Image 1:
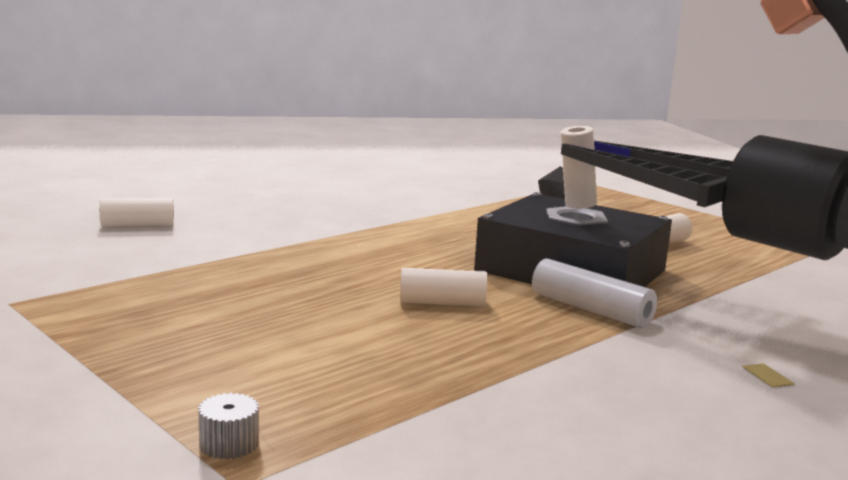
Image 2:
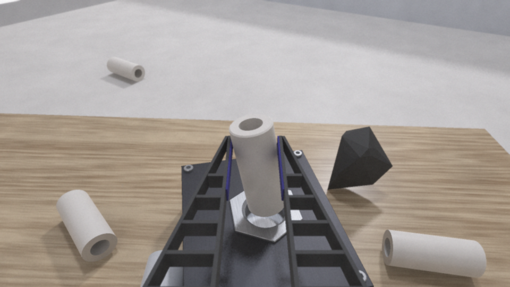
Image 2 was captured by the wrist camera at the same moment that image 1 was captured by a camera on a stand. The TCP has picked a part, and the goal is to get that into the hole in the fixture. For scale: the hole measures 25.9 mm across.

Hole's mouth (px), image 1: (576, 214)
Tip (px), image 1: (581, 203)
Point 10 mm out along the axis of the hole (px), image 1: (577, 201)
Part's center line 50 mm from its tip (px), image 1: (577, 137)
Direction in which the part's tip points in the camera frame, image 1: [0.12, 0.93, 0.36]
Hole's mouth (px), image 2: (265, 208)
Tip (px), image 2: (266, 202)
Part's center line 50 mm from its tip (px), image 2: (252, 133)
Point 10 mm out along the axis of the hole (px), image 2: (265, 198)
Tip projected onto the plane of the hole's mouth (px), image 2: (266, 212)
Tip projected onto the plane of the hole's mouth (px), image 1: (580, 214)
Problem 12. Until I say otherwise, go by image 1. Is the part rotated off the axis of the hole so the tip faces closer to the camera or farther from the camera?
Farther
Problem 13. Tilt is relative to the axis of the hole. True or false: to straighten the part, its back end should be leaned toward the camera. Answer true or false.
false
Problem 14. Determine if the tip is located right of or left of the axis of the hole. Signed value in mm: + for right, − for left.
2.6
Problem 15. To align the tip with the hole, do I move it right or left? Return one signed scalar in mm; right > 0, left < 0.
-2.6
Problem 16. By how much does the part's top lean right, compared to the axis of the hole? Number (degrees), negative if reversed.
-8.8
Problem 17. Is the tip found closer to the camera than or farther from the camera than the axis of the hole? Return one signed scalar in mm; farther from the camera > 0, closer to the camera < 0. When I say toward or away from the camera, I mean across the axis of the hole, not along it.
-0.8
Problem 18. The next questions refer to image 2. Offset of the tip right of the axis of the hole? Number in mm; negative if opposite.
0.8
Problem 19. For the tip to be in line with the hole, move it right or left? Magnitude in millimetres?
Left, 0.8 mm
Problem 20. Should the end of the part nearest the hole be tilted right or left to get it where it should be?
left
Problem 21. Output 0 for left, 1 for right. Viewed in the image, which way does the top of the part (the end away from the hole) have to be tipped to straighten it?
1
